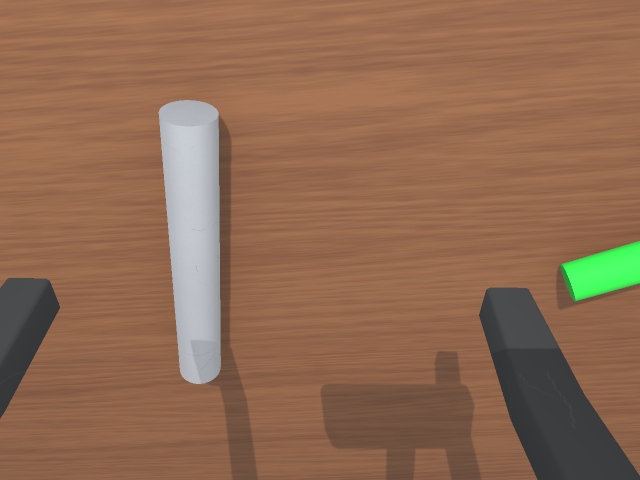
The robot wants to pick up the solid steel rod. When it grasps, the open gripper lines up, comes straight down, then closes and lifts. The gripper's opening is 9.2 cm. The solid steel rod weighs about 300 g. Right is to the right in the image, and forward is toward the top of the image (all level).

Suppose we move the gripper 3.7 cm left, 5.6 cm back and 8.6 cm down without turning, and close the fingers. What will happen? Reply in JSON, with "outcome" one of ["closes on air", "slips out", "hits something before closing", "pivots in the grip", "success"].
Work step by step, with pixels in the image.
Open fingertips: [87, 244] and [315, 249]
Their height above the table: 0.6 cm
Way in: clear.
The fingers overlap it by 1.3 cm from their tips.
Width at the pads: 1.9 cm
Once gripped, the pads press on it about 5° from head-on.
Weight: about 300 g
Center of mass: [195, 263], 0.6 cm horizontally from the middle of where it's gripped
The pads can hold that.
Answer: {"outcome": "success"}
